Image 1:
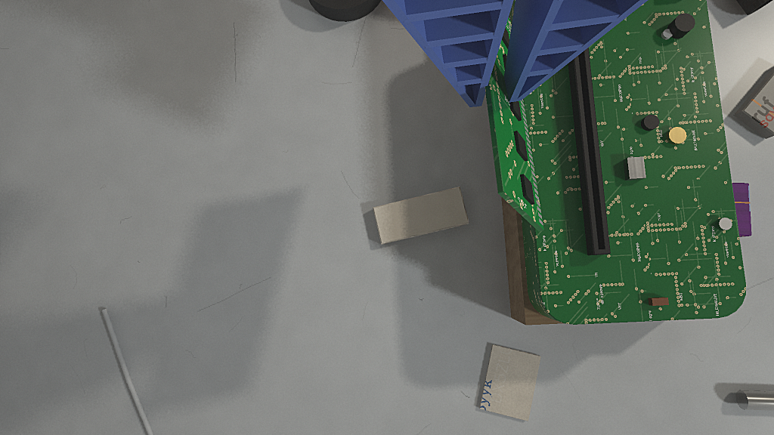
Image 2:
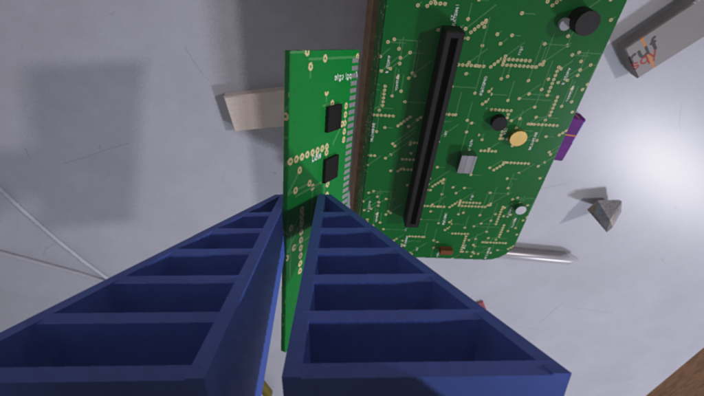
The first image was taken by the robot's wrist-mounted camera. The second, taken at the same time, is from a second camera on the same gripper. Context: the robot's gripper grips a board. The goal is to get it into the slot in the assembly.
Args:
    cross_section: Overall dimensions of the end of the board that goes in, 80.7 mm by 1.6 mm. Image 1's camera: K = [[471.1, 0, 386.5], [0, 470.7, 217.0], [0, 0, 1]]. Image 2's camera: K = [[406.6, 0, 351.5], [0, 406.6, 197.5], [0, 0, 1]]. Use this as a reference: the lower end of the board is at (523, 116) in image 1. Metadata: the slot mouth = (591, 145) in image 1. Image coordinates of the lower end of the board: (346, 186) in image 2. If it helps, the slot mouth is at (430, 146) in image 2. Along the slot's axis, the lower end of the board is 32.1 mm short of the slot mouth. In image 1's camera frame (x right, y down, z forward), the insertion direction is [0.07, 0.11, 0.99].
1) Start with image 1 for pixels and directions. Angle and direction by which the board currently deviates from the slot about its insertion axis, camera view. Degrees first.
4° counterclockwise
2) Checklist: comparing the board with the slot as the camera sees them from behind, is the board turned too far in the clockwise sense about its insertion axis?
No
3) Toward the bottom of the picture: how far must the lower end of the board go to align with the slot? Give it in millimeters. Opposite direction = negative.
1.6
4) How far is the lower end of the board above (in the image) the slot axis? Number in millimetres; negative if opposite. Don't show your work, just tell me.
1.6
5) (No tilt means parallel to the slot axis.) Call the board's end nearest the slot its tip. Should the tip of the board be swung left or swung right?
It should be swung left.
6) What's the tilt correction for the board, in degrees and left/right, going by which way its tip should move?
30° left
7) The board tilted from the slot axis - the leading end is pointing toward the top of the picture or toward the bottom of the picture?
Down
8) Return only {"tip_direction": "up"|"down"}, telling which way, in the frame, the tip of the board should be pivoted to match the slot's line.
{"tip_direction": "up"}
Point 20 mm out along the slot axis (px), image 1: (611, 130)
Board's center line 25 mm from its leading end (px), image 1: (495, 75)
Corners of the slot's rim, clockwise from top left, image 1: (578, 49), (583, 49), (604, 245), (598, 246)
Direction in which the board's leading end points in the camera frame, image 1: [0.55, 0.31, 0.77]
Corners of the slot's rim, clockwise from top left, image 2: (450, 42), (457, 42), (415, 222), (410, 222)
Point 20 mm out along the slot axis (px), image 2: (440, 177)
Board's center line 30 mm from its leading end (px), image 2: (291, 220)
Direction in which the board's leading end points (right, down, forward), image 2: [0.45, -0.31, 0.84]
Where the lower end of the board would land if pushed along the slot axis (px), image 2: (345, 134)
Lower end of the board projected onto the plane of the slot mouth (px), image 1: (505, 142)
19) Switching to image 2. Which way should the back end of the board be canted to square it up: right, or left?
It should be canted right.
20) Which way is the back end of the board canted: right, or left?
It's canted left.
